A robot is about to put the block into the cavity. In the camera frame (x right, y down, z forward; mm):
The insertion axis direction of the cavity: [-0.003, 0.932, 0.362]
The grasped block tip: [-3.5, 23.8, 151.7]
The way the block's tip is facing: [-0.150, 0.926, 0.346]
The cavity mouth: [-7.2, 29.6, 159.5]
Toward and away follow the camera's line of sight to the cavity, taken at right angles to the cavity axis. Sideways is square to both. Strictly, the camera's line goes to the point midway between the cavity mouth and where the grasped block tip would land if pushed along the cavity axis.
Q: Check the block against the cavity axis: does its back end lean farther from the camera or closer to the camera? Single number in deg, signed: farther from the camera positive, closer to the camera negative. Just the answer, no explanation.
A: 0

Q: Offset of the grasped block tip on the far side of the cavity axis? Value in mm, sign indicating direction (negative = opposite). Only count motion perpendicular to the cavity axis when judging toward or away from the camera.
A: -5

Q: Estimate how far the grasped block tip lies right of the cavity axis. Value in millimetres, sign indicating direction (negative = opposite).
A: 3

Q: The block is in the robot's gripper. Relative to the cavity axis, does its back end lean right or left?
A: Right
